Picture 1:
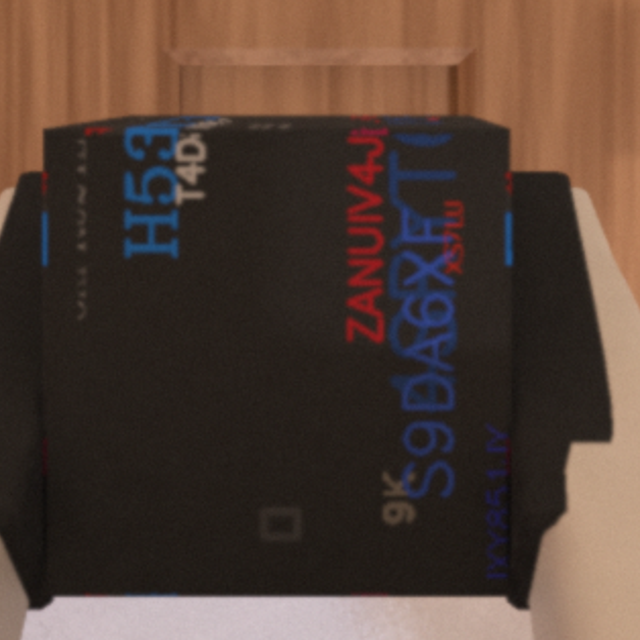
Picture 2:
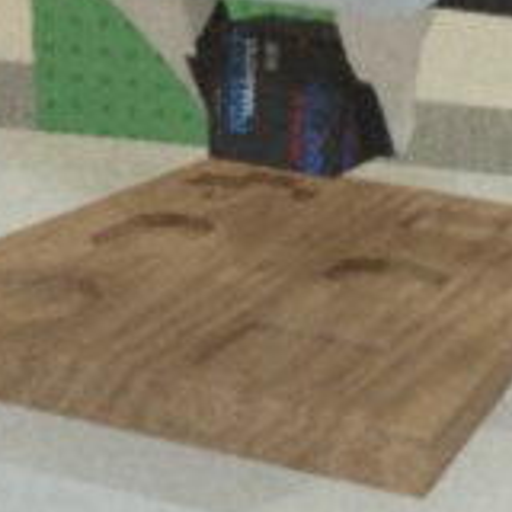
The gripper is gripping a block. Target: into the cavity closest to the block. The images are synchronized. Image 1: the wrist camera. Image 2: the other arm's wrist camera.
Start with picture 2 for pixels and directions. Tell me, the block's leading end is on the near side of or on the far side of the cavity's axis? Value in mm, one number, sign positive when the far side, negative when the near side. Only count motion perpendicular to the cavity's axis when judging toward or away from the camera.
-1.4

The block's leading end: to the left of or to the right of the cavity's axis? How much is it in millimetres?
0.1 mm left

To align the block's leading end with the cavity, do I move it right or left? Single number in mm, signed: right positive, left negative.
0.1
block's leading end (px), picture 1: (301, 282)
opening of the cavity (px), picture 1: (317, 205)
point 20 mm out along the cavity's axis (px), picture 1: (309, 228)
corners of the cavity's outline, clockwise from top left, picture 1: (176, 64), (459, 64), (459, 346), (176, 346)
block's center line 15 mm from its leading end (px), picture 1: (288, 324)
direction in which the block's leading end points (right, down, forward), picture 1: [0.00, 0.00, 1.00]
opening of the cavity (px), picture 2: (290, 349)
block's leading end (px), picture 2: (298, 156)
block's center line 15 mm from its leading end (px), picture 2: (302, 81)
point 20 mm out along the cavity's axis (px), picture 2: (294, 261)
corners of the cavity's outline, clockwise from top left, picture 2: (183, 358), (252, 313), (389, 340), (333, 390)
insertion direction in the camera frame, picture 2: [-0.09, 0.89, 0.44]
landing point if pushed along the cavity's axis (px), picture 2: (289, 351)
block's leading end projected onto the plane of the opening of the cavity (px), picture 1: (321, 216)
